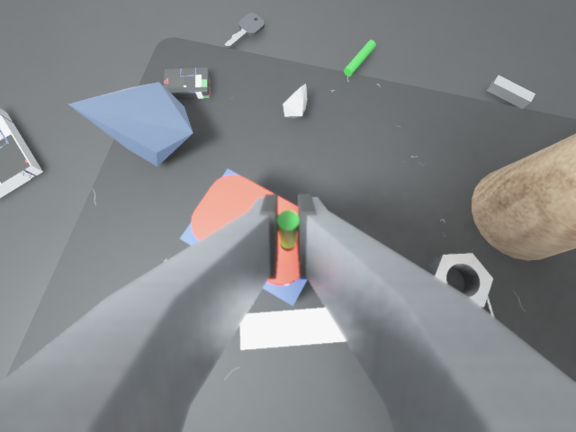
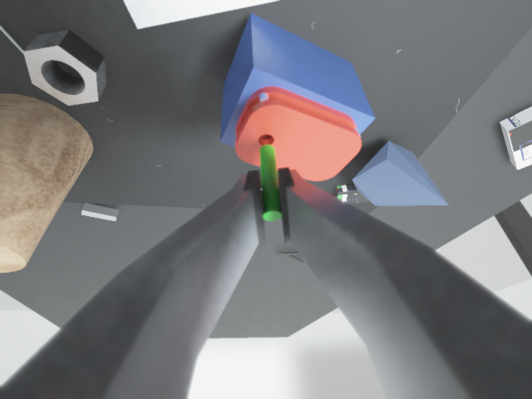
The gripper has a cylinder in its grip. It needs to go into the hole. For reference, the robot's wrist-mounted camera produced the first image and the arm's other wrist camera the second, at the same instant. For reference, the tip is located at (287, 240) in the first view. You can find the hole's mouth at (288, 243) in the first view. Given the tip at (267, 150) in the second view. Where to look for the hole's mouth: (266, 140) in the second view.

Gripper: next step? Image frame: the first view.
It's lined up and straight, so slide it straight in.
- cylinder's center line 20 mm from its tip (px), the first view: (287, 232)
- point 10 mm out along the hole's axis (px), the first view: (288, 239)
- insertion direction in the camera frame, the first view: [0.00, 0.27, 0.96]
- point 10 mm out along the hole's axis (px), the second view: (267, 153)
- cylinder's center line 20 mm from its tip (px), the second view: (269, 179)
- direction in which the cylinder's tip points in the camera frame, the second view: [-0.05, -0.82, 0.57]
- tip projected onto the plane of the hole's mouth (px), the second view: (266, 140)
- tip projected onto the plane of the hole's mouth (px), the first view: (287, 243)
